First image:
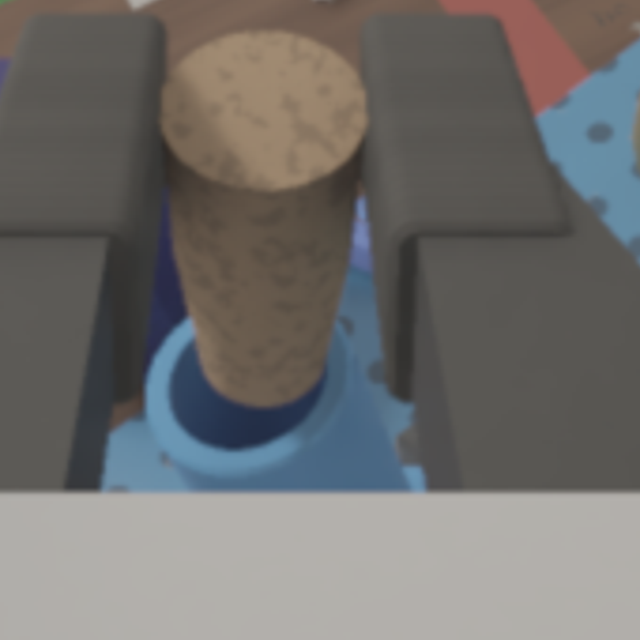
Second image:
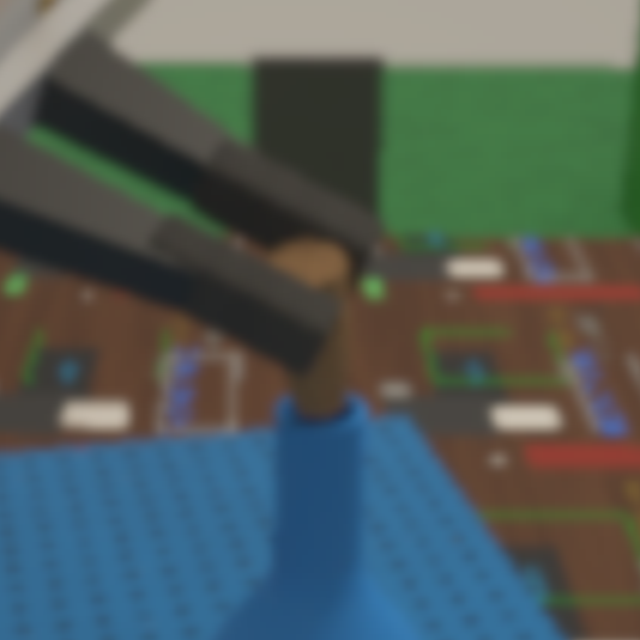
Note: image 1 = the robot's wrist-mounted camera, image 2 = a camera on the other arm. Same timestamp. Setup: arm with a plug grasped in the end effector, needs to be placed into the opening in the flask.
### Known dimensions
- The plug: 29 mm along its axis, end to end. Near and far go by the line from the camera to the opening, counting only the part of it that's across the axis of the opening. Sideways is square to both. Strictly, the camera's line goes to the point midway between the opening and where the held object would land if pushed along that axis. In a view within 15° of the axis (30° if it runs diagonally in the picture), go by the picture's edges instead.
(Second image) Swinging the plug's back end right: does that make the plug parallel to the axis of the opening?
Yes

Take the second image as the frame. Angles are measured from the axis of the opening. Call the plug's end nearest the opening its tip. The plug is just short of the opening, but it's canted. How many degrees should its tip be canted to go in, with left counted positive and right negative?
+6°

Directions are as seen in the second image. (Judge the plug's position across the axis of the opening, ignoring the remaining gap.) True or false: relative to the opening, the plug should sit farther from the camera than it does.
True

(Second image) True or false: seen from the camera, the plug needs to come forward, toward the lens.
False

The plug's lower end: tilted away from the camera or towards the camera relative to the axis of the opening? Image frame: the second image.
Away

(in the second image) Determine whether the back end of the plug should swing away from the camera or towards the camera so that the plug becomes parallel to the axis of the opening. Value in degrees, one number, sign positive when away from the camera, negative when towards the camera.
14

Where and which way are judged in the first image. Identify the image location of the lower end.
(263, 351)

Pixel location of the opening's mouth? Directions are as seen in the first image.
(247, 377)

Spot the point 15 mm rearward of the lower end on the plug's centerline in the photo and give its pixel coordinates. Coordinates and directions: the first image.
(263, 235)

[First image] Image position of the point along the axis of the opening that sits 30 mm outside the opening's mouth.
(124, 136)

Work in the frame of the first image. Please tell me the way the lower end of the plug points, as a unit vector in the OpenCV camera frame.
[0.00, 0.67, 0.75]

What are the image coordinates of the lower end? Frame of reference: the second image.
(320, 401)

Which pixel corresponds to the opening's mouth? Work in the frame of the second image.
(321, 408)

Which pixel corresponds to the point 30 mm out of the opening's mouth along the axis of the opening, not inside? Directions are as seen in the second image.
(324, 248)

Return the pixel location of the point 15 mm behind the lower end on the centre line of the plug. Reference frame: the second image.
(312, 332)

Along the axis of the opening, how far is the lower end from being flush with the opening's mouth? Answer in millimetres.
2.4 mm

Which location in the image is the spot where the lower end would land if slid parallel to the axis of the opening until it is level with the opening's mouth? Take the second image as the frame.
(319, 413)

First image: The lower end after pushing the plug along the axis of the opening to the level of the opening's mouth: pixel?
(271, 368)

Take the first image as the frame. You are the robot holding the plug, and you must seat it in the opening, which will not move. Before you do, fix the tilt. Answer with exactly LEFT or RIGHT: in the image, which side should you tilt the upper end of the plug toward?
LEFT
